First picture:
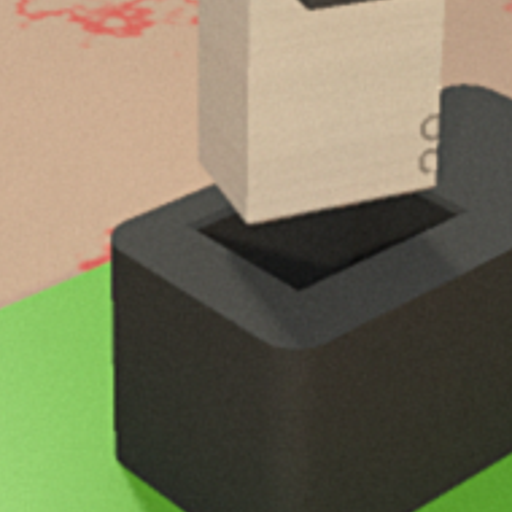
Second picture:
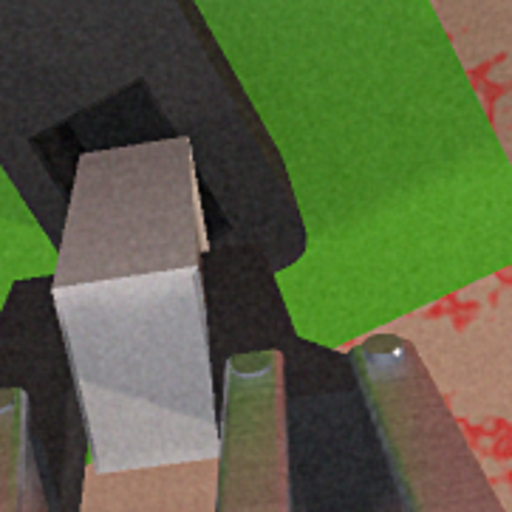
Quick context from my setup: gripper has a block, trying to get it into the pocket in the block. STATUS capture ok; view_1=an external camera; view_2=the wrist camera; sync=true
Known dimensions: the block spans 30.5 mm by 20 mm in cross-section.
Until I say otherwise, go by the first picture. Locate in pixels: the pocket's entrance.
[328, 217]
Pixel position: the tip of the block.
[315, 178]
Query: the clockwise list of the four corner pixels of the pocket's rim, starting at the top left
[194, 225], [355, 155], [460, 210], [299, 287]
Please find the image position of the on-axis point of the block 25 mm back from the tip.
[319, 29]
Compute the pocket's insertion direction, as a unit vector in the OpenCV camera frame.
[-0.04, 0.91, 0.41]
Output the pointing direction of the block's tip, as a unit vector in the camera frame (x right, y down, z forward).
[-0.04, 0.91, 0.41]
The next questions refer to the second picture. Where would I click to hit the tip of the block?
[149, 219]
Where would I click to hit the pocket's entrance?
[131, 185]
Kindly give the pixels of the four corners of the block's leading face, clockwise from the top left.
[86, 156], [184, 139], [209, 279], [116, 293]
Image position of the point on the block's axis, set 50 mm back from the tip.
[145, 355]
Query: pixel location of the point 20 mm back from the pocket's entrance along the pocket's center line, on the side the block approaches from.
[128, 226]
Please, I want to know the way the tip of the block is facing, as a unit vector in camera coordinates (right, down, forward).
[0.04, -0.35, 0.94]
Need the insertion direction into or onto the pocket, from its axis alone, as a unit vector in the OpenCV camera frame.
[0.04, -0.35, 0.94]
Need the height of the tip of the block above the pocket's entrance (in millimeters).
9 mm
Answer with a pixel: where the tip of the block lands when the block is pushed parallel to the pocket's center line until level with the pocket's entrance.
[149, 200]
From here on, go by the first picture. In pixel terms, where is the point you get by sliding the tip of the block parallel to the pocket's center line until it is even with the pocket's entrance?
[314, 231]
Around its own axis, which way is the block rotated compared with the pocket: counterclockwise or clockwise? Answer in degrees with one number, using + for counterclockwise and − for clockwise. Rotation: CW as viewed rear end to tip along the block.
-19
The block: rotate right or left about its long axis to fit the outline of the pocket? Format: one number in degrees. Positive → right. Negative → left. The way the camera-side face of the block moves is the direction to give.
19
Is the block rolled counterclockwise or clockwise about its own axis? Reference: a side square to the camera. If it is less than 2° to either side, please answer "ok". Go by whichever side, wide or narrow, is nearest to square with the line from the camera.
counterclockwise
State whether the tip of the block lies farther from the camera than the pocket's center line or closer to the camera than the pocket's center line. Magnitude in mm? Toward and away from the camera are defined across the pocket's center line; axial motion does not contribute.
closer, 4 mm
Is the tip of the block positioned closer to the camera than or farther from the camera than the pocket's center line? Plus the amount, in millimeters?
closer, 4 mm
